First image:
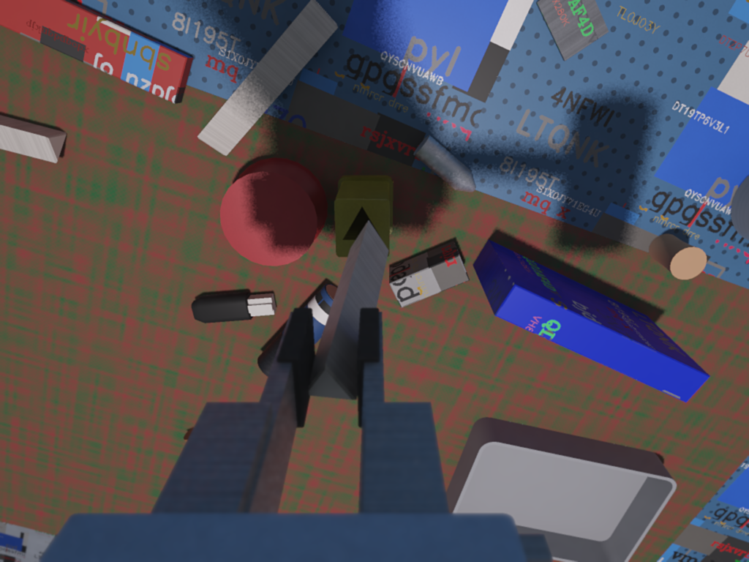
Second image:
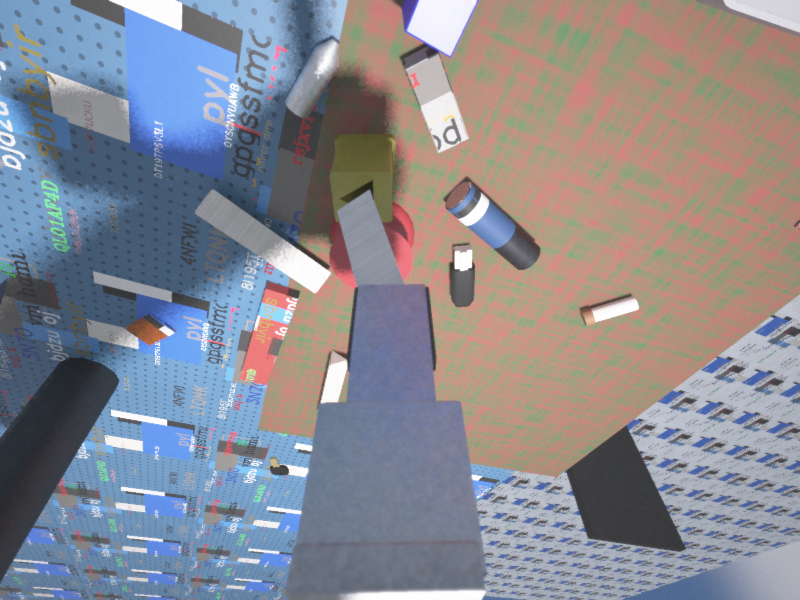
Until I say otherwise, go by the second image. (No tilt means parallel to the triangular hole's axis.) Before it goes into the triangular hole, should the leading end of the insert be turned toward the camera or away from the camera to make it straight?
away
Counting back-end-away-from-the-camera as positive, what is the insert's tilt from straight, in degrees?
4 degrees
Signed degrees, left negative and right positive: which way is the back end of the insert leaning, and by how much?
+15°
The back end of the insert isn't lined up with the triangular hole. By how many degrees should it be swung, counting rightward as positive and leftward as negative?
-15°
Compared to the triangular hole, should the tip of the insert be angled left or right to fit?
Right.
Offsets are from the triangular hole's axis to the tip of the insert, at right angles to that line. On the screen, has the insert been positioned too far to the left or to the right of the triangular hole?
It has been positioned too far to the left.
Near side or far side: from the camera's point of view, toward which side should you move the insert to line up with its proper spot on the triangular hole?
Far side
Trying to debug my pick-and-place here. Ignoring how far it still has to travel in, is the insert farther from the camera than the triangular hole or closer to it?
Closer
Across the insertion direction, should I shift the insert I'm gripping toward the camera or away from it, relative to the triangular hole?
I should shift it away from the camera.
